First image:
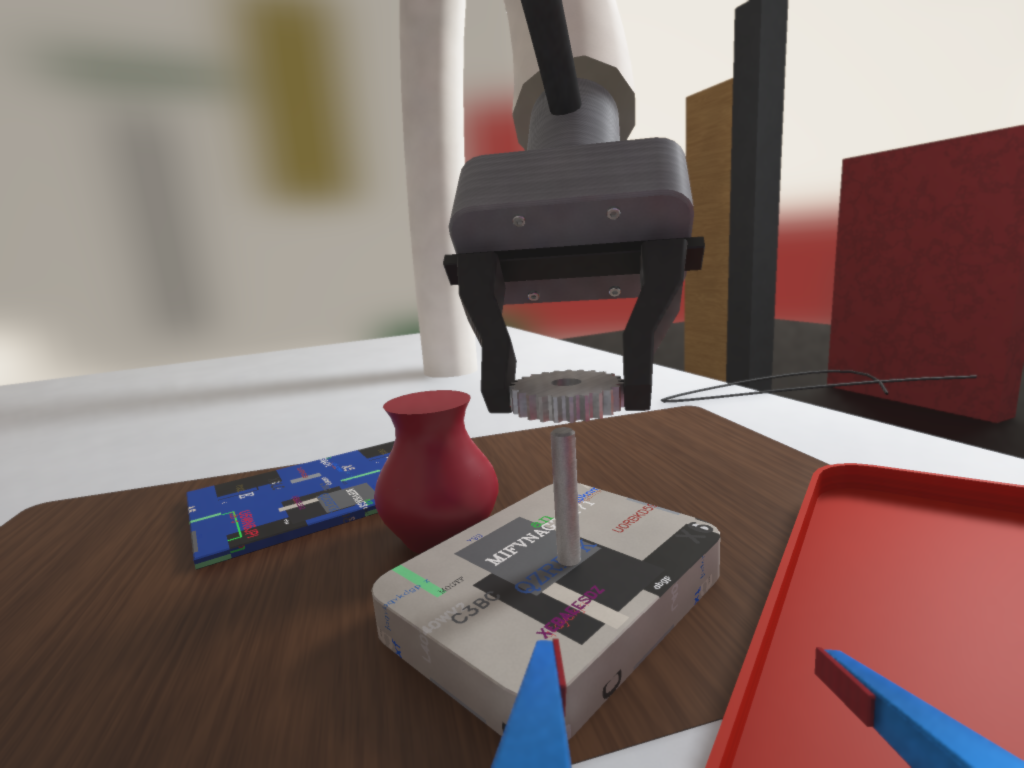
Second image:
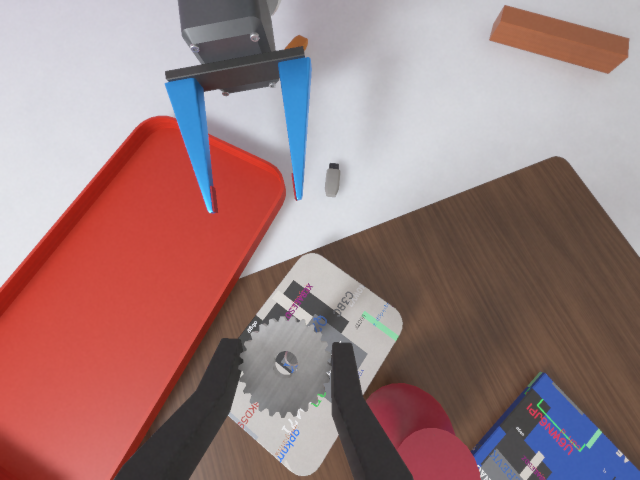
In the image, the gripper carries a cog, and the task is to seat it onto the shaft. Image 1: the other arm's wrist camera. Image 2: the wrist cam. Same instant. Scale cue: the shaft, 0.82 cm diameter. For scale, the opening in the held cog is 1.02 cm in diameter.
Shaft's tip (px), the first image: (562, 430)
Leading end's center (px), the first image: (567, 405)
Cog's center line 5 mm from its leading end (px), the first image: (566, 390)
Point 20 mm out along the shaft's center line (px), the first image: (559, 372)
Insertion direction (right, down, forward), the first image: [0.07, 0.97, 0.24]
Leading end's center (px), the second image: (287, 361)
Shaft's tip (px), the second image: (293, 356)
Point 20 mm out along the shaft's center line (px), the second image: (289, 363)
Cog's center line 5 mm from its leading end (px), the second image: (286, 363)
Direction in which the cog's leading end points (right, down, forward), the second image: [-0.02, 0.28, 0.96]
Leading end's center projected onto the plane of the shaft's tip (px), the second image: (289, 358)
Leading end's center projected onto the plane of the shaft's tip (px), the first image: (568, 429)

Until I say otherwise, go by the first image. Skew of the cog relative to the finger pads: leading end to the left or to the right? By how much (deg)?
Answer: 0°

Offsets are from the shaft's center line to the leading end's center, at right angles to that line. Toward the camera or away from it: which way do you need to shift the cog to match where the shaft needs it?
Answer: Toward

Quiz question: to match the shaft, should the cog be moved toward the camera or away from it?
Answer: Toward it

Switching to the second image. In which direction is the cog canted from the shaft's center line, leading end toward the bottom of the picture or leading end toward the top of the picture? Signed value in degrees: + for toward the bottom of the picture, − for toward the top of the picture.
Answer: 0
